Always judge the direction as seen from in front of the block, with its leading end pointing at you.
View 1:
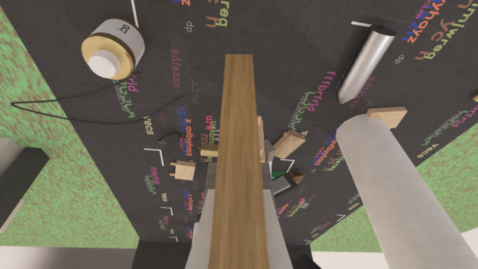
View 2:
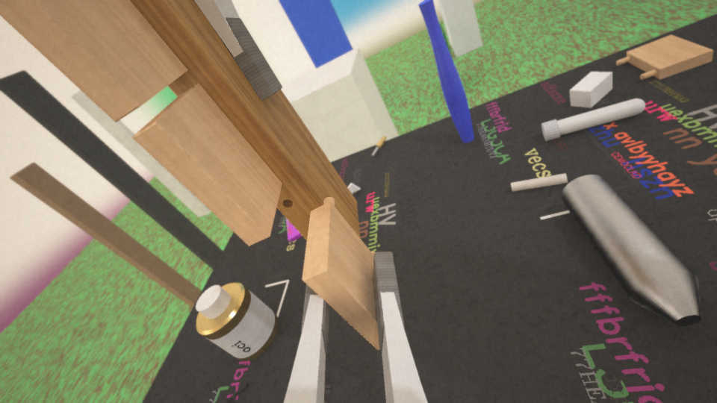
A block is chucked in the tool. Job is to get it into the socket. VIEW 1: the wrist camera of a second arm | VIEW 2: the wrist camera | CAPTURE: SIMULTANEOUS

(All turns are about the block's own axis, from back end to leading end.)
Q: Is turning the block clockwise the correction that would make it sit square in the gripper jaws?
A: no
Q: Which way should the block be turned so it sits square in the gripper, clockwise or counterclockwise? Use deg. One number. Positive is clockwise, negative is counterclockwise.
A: -30
